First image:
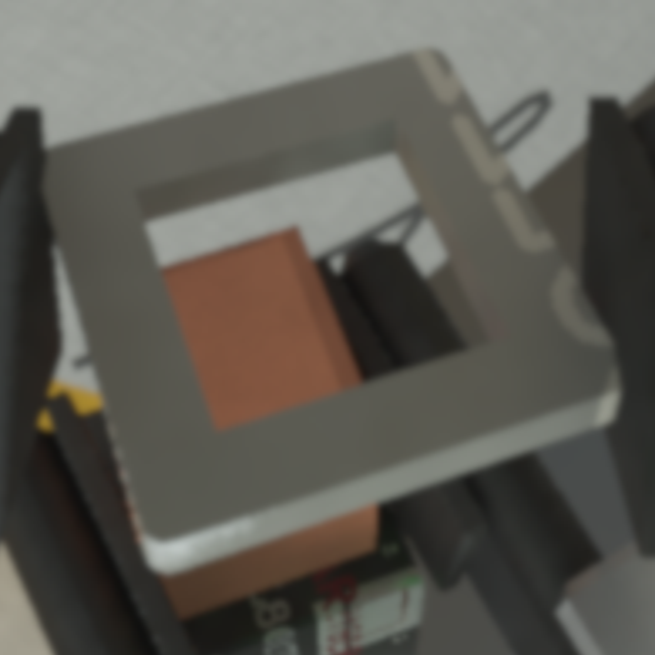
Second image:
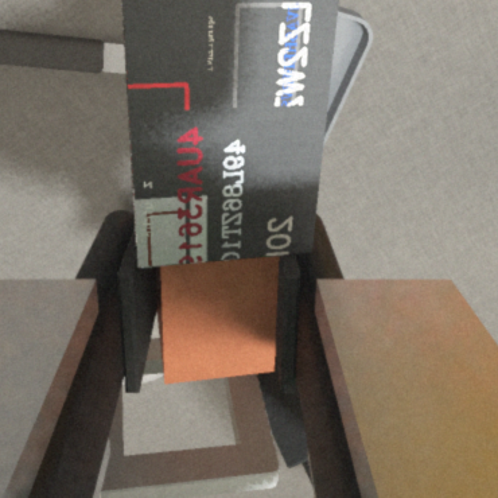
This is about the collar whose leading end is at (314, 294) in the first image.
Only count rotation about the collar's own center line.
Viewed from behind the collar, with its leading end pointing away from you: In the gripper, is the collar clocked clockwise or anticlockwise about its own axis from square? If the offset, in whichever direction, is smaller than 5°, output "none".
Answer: anticlockwise

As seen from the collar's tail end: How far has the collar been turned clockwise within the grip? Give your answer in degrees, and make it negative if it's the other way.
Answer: -20

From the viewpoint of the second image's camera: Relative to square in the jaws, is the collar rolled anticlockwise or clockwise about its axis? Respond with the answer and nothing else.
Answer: clockwise
